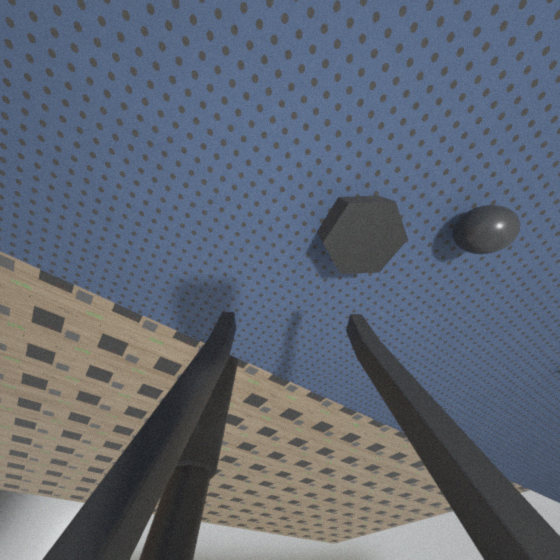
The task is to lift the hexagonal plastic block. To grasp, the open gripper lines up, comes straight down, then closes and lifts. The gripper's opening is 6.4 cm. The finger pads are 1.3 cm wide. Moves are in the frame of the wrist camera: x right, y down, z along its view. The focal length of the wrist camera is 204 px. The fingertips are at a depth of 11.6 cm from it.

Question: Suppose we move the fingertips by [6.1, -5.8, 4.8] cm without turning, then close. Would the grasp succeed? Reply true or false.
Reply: false

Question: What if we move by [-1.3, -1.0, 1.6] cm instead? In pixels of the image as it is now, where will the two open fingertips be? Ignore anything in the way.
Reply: [220, 301] and [319, 303]

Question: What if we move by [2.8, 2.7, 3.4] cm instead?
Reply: [283, 348] and [370, 349]

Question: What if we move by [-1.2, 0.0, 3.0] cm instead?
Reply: [227, 312] and [316, 314]

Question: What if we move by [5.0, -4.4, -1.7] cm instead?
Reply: [331, 236] and [461, 240]

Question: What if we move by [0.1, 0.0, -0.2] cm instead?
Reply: [237, 321] and [351, 323]

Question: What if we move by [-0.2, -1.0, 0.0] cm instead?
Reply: [231, 304] and [343, 306]

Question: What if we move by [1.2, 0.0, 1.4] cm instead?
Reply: [258, 316] and [359, 318]
